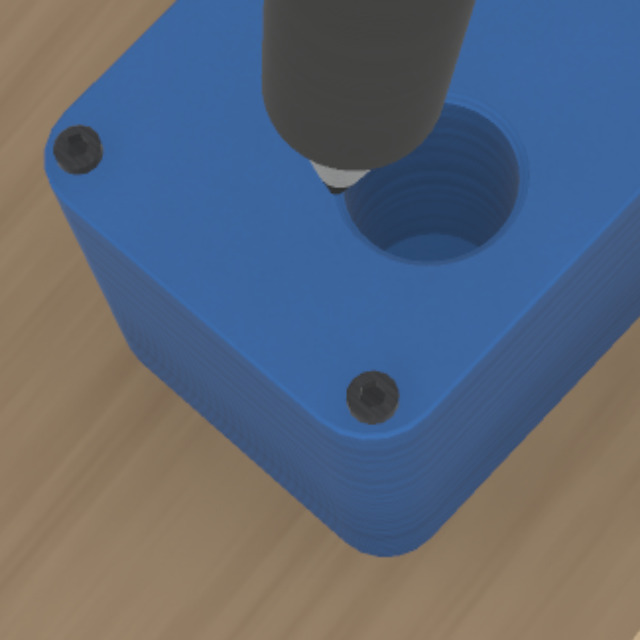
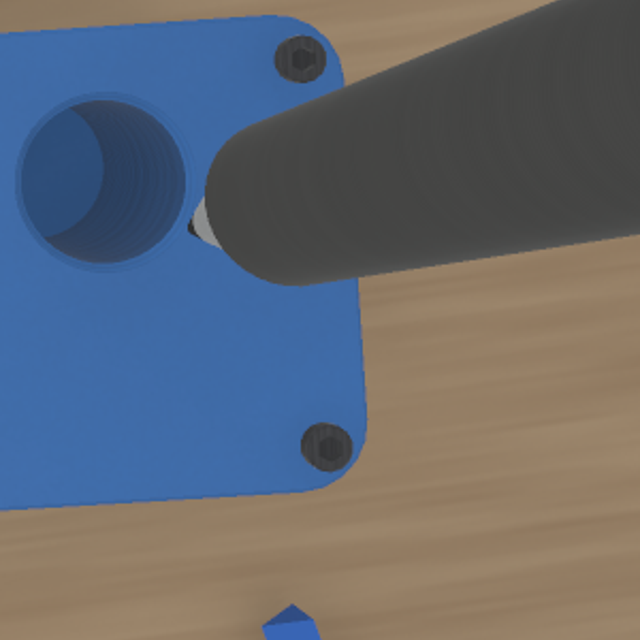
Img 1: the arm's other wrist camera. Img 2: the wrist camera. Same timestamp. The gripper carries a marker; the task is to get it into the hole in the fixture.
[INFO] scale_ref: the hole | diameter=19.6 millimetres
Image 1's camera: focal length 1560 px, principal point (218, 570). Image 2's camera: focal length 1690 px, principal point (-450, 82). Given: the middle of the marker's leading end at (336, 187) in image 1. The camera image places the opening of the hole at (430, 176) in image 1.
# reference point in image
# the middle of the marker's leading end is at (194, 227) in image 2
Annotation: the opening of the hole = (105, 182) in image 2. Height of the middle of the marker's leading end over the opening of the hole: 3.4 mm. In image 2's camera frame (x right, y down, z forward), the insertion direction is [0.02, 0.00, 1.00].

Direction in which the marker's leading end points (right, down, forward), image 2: [0.02, 0.18, 0.98]
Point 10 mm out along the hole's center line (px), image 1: (430, 129)
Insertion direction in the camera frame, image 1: [0.14, 0.25, 0.96]
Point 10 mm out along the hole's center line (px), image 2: (132, 187)
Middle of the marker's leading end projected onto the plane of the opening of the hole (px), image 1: (338, 202)
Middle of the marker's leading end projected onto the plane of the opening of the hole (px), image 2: (184, 225)

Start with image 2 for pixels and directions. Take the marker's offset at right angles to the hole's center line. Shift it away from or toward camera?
Toward

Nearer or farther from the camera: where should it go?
nearer
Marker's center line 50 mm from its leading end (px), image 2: (398, 171)

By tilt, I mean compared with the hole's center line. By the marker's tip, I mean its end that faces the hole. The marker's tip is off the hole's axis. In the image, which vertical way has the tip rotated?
Down

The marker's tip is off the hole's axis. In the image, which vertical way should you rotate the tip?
Up
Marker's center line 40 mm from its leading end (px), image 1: (364, 15)
